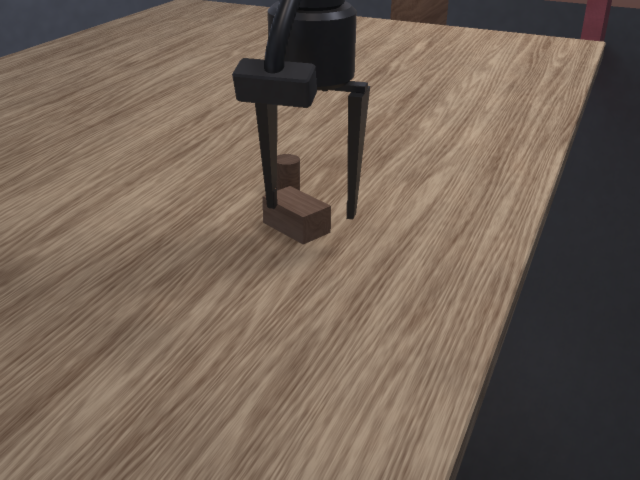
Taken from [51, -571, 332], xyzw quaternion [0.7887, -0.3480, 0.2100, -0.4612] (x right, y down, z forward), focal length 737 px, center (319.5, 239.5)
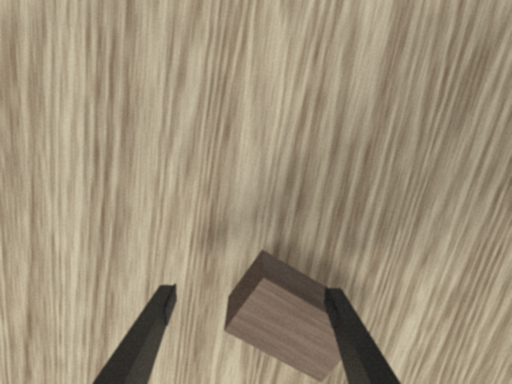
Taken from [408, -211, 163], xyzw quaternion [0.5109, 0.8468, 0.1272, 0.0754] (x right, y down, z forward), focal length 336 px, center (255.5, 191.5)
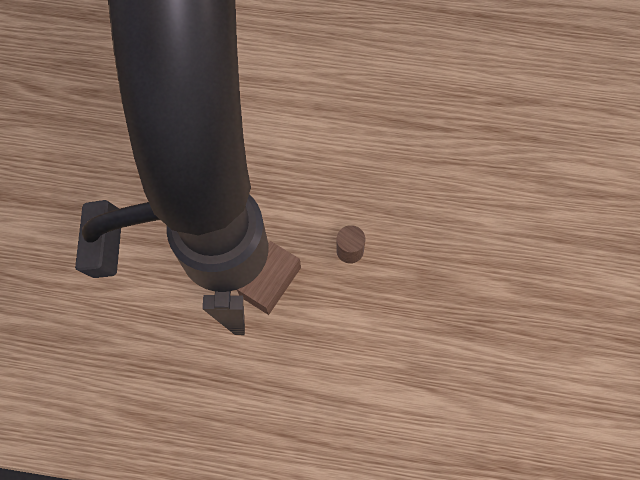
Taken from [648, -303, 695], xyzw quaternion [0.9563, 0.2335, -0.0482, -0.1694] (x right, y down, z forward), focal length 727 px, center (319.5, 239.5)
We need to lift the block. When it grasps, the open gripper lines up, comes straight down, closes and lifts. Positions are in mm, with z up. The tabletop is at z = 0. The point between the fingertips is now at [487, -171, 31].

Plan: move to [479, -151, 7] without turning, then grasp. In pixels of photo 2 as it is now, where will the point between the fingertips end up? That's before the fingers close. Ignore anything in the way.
[293, 270]

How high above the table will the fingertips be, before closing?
7 mm

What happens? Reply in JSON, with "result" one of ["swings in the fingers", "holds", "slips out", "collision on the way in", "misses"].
{"result": "slips out"}

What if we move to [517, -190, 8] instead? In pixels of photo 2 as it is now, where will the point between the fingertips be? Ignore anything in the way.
[194, 297]
